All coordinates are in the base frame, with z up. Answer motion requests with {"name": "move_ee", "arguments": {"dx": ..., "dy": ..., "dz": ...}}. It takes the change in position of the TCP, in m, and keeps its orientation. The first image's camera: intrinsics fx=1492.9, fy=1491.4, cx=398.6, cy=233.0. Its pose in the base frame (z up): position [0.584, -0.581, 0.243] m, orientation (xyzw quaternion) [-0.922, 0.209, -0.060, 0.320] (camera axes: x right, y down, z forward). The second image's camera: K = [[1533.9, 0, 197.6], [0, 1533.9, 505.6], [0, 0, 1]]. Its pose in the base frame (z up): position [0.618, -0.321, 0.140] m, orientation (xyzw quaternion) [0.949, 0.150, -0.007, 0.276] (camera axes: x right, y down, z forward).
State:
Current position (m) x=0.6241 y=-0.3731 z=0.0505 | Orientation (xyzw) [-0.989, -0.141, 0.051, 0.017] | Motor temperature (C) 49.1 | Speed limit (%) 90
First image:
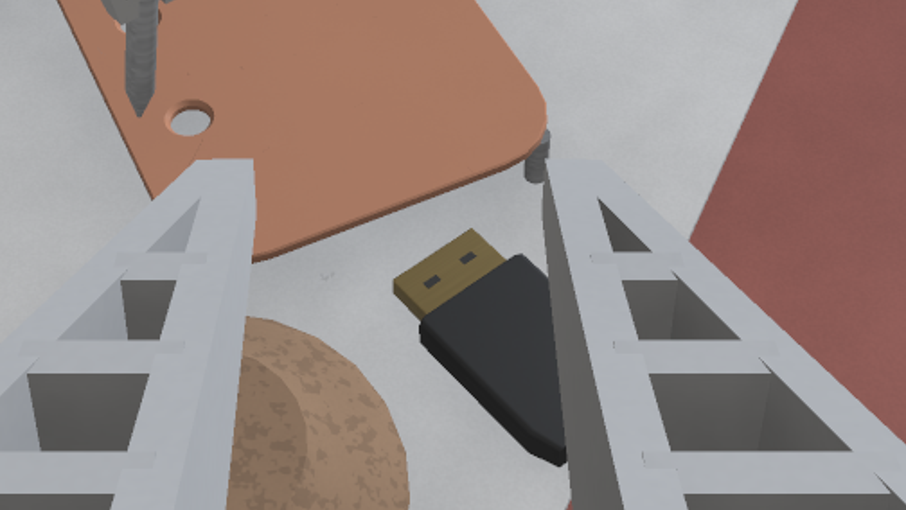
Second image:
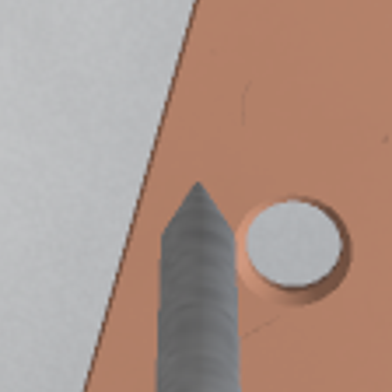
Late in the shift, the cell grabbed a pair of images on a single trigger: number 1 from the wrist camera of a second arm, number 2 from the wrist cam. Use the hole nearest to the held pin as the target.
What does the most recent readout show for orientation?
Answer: [-0.989, -0.141, 0.051, 0.017]
